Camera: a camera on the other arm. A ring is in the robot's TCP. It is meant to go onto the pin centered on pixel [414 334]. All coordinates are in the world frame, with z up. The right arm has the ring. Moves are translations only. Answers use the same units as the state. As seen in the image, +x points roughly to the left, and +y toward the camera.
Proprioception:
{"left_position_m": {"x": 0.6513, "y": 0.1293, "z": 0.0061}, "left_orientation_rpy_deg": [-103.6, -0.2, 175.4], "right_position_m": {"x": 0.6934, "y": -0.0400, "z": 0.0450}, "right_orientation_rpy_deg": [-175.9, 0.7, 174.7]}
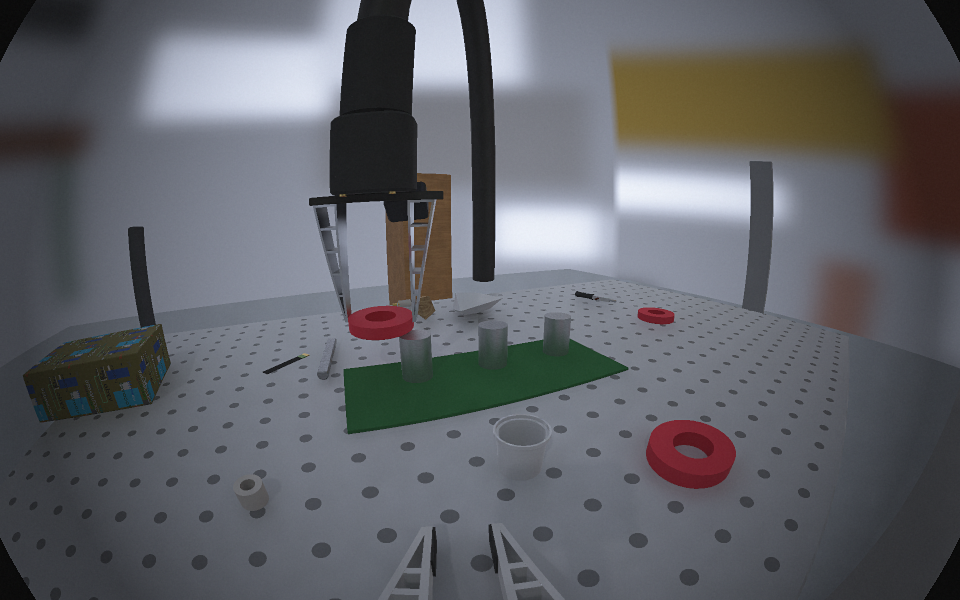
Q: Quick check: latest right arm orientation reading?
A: [-175.9, 0.7, 174.7]

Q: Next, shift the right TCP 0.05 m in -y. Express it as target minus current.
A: {"x": 0.0000, "y": -0.0500, "z": 0.0000}
